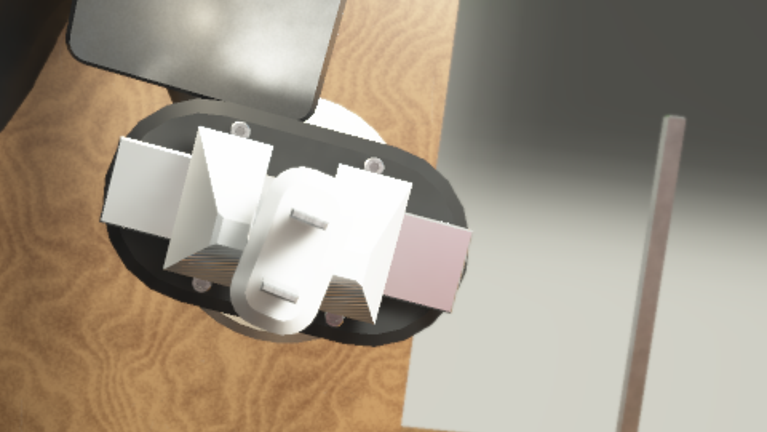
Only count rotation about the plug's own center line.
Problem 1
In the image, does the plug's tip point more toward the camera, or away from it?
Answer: toward
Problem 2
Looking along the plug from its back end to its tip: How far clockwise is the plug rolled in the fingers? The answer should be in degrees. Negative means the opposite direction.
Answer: -7.4
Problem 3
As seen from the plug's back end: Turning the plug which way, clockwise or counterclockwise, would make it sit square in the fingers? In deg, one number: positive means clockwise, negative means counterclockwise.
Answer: 7.4
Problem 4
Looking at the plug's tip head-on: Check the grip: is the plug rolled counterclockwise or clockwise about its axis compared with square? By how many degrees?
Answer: 7.4 degrees clockwise
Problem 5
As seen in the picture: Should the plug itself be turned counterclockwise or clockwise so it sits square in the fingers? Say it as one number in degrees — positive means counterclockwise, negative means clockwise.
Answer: 7.4
